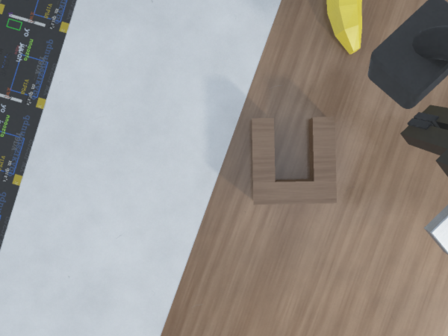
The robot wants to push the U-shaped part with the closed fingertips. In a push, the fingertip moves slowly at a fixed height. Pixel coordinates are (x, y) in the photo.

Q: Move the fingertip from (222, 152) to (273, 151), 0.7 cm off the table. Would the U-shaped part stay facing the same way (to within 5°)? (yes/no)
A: no

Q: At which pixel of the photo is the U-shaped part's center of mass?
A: (293, 166)

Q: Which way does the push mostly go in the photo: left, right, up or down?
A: right
